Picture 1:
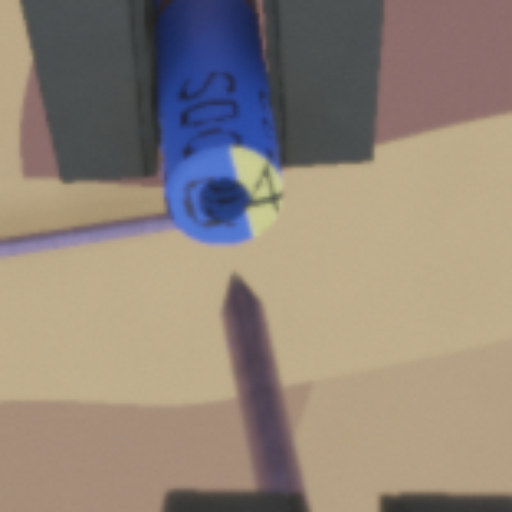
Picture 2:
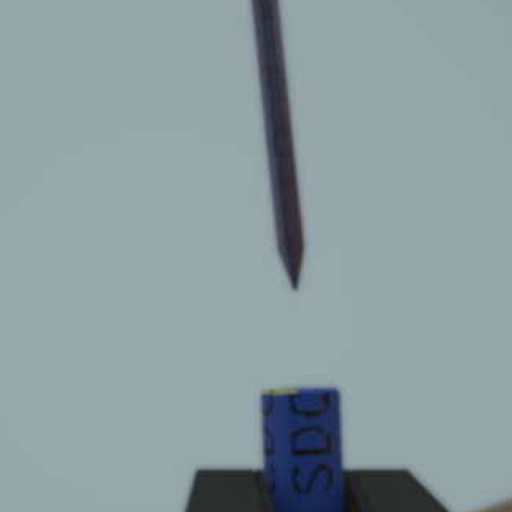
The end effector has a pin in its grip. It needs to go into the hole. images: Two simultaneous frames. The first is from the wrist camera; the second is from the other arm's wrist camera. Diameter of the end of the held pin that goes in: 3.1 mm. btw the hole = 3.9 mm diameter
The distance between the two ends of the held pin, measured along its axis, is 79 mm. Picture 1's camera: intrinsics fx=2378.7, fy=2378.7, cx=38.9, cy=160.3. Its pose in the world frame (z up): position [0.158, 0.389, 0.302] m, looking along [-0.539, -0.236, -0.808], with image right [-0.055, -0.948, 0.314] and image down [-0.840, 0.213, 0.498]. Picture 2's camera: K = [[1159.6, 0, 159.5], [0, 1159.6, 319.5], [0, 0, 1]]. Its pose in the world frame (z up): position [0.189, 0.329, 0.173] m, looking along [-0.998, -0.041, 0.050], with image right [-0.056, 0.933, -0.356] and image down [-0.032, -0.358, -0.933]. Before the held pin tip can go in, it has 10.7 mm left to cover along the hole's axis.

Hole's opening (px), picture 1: (224, 199)
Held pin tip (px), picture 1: (234, 273)
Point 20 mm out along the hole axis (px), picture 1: (240, 367)
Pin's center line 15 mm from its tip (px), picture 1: (263, 409)
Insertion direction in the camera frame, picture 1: [0.01, -0.54, 0.84]
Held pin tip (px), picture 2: (295, 290)
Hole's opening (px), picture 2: (300, 388)
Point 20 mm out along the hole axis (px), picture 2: (292, 206)
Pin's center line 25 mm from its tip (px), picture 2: (271, 65)
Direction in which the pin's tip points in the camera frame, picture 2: [0.10, 0.99, -0.04]
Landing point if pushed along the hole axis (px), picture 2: (299, 388)
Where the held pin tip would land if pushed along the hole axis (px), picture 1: (225, 188)

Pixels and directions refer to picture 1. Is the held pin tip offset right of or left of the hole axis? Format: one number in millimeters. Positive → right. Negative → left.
0.2

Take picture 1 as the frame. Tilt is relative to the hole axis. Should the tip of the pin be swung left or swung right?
It should be swung right.

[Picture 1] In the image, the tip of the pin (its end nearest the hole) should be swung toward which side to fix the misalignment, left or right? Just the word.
right

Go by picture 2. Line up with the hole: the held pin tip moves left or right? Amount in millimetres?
Right, 0.1 mm
